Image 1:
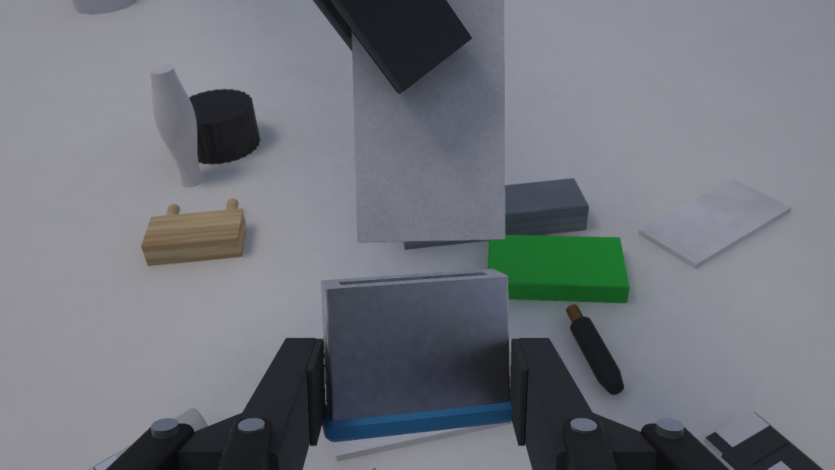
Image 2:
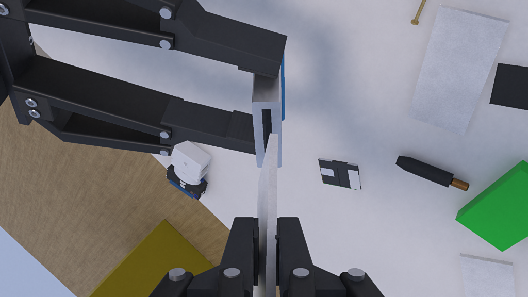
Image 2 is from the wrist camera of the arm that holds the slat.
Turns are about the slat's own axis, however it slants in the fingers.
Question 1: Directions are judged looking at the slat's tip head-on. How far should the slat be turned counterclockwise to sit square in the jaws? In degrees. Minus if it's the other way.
-9
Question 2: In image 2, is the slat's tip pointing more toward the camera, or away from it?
Away
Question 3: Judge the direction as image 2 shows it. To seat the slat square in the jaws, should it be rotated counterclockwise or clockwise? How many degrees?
9° counterclockwise
